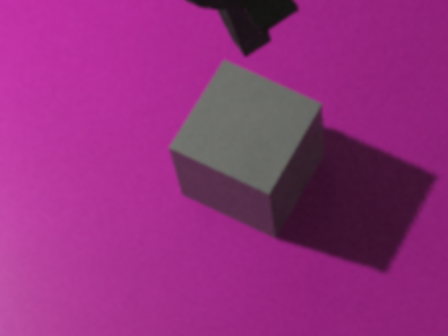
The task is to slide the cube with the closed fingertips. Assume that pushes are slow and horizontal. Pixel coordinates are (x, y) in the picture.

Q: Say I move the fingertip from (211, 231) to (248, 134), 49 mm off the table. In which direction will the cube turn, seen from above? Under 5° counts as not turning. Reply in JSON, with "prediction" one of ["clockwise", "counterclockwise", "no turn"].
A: {"prediction": "no turn"}
